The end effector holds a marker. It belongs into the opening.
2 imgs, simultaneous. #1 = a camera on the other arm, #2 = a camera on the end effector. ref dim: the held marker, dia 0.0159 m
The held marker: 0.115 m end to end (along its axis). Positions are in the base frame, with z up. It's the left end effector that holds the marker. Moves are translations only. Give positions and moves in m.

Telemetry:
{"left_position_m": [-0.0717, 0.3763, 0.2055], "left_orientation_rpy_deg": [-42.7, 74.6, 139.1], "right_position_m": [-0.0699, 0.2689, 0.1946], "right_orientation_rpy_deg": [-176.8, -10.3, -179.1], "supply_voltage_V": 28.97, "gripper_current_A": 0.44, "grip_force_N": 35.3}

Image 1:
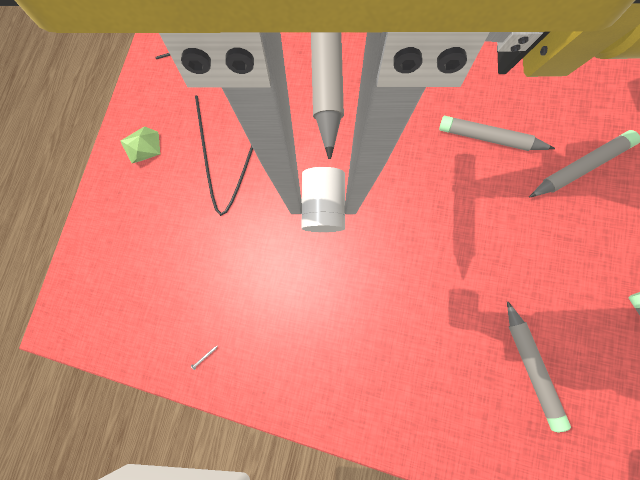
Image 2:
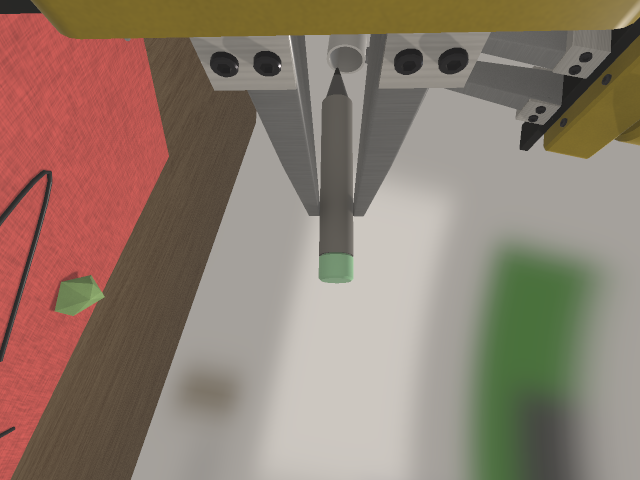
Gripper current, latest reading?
0.44 A
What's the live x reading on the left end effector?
-0.0717
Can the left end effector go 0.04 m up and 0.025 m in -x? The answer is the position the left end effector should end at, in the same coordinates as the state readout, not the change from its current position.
[-0.0967, 0.3763, 0.2455]
